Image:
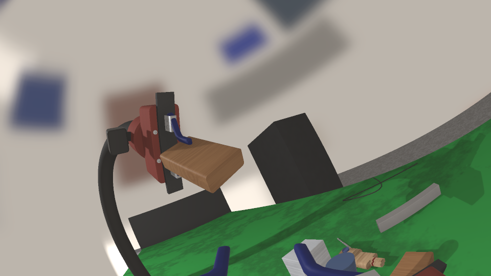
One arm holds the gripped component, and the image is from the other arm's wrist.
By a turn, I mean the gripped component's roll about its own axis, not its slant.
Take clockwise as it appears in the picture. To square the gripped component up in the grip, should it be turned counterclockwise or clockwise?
Clockwise
